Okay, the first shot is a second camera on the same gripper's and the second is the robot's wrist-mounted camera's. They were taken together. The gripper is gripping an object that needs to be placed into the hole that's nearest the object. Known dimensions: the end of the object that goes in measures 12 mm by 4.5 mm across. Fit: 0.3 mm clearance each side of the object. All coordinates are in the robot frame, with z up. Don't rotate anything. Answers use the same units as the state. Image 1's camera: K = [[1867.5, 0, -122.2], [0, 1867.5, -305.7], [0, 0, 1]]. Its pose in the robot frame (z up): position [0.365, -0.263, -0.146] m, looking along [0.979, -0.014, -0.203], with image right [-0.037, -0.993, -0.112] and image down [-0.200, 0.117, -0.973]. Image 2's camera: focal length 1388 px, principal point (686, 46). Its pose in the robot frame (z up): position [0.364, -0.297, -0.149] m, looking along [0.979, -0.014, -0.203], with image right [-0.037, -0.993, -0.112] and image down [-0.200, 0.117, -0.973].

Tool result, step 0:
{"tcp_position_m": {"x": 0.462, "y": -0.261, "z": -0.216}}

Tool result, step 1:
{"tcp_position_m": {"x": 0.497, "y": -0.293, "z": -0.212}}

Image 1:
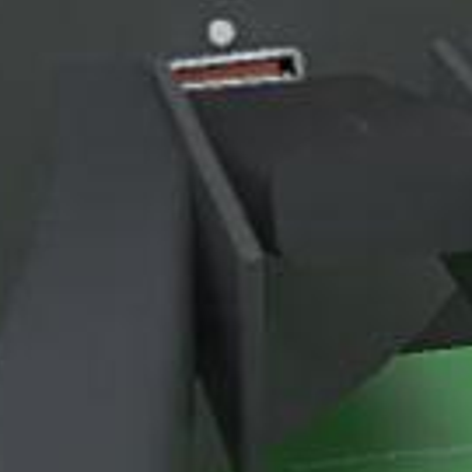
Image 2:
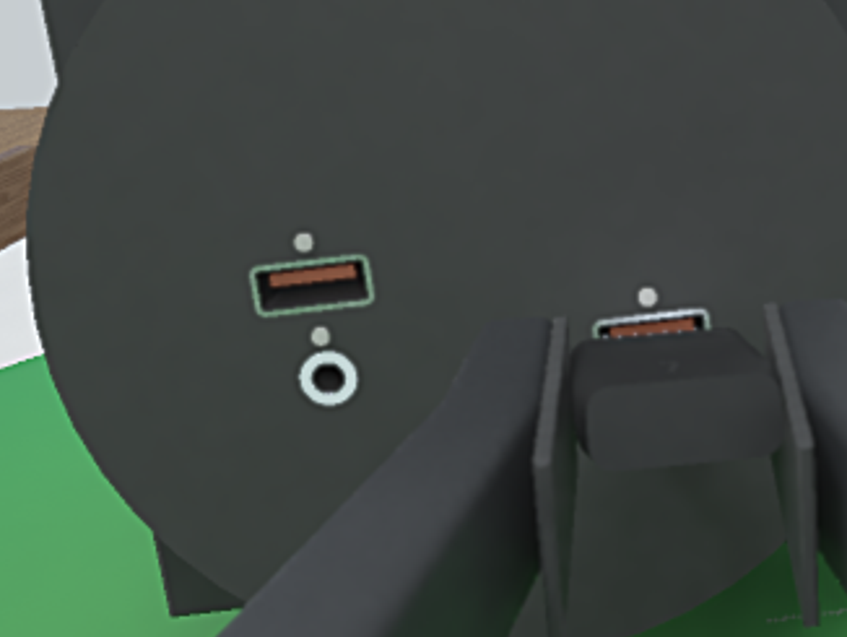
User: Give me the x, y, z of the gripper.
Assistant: {"x": 0.497, "y": -0.293, "z": -0.212}

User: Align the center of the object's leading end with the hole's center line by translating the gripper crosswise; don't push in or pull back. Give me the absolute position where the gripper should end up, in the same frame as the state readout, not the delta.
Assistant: {"x": 0.497, "y": -0.293, "z": -0.211}

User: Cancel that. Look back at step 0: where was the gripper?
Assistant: {"x": 0.462, "y": -0.261, "z": -0.216}
